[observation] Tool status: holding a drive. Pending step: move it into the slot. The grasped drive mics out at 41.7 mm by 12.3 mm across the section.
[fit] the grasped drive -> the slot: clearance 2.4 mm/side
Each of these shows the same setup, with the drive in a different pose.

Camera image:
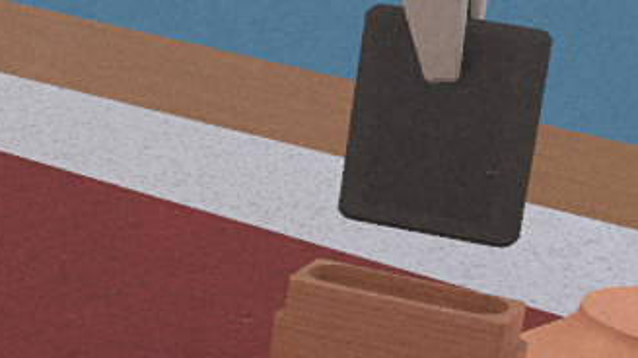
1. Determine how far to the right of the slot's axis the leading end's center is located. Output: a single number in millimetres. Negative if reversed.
2
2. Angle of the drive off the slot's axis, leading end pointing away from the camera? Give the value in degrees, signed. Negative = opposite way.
0
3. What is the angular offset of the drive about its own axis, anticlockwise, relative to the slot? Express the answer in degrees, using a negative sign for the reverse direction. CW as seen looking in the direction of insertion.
2
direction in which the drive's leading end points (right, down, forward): [-0.10, 0.93, 0.36]

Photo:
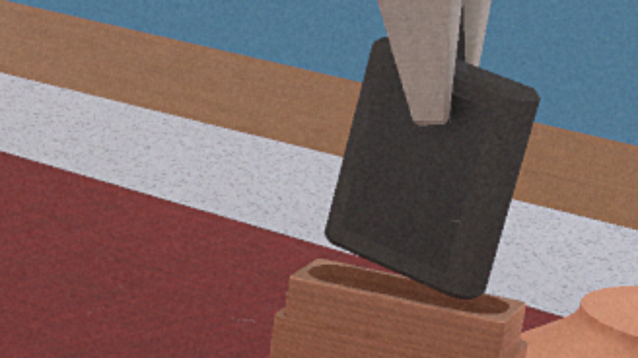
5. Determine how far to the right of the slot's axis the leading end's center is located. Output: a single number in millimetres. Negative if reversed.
-2
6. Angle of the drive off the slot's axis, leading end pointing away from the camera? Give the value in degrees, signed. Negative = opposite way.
2
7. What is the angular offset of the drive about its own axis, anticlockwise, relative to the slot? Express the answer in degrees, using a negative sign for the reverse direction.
-18
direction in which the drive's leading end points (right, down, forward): [-0.20, 0.89, 0.41]

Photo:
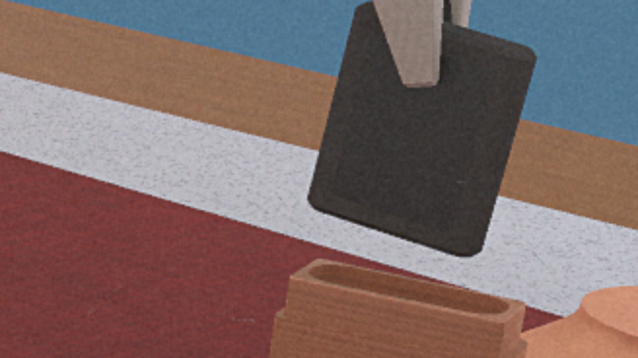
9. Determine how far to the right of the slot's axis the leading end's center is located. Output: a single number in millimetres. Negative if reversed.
-6
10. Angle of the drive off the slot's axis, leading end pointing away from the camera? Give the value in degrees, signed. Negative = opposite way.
2
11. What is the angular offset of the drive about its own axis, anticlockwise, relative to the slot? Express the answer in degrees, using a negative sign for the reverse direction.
0
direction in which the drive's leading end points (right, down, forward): [-0.21, 0.89, 0.40]

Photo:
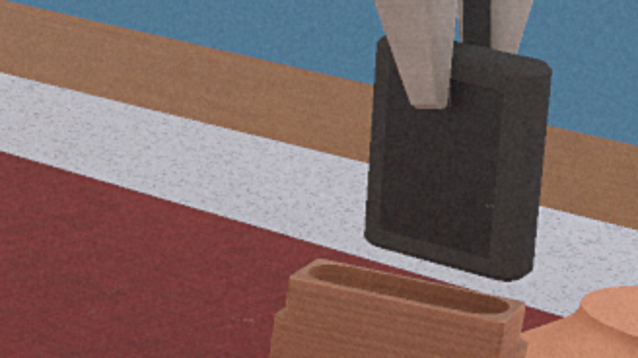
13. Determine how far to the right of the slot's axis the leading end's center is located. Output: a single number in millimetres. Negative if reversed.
7
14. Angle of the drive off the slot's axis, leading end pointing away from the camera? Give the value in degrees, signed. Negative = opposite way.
5
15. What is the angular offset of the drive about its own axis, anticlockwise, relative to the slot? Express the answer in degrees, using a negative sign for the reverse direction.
-18
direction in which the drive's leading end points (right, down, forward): [-0.02, 0.90, 0.44]

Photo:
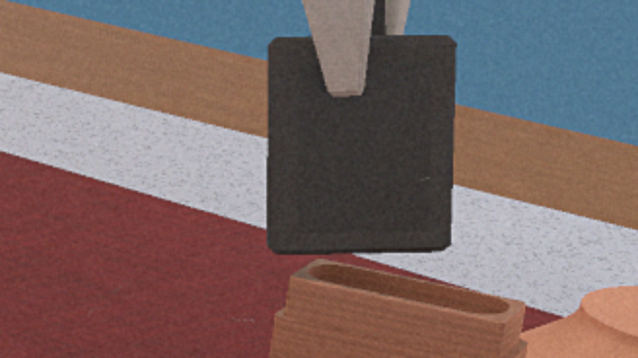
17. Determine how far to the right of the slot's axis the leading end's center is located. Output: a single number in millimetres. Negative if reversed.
-12
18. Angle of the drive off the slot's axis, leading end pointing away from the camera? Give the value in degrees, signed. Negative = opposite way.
-5
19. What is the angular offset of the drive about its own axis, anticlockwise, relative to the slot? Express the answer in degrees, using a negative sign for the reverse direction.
26
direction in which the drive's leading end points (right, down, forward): [0.01, 0.96, 0.28]

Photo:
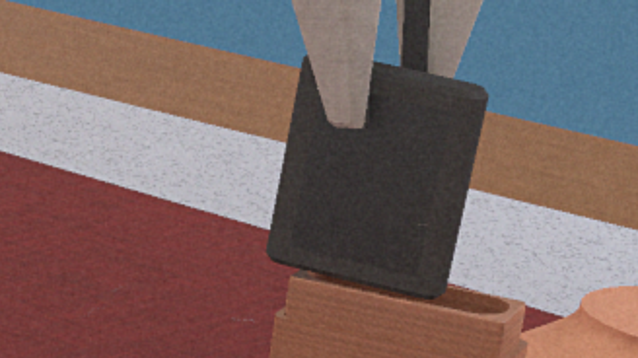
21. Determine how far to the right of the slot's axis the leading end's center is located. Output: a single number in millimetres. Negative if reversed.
-12
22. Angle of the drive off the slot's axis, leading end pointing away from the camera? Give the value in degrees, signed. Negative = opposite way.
1
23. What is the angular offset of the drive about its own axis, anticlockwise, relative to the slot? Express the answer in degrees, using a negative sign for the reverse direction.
5
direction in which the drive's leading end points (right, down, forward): [-0.16, 0.91, 0.38]

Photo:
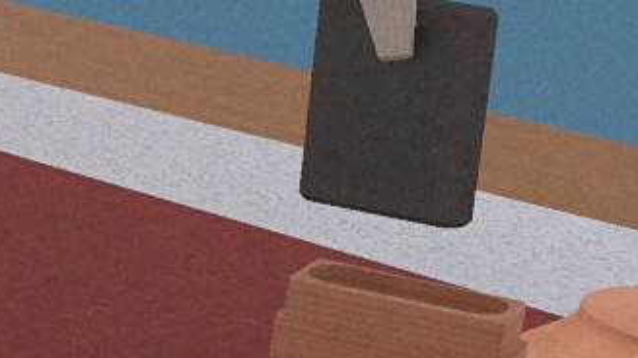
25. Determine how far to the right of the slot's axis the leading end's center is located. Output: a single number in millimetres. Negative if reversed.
-8
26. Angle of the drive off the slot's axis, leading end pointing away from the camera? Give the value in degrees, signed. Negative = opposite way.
-3
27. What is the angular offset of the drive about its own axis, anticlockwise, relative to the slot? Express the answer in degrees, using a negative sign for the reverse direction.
-12
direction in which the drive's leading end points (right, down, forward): [-0.08, 0.94, 0.32]

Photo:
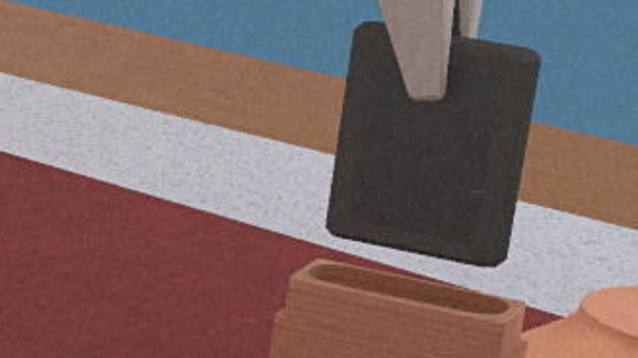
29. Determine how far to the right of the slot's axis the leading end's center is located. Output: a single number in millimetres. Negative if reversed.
0
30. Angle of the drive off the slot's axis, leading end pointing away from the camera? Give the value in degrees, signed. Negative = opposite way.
0
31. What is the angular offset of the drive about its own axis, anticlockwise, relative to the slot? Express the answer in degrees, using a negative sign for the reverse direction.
0
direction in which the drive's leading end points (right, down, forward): [-0.11, 0.92, 0.37]
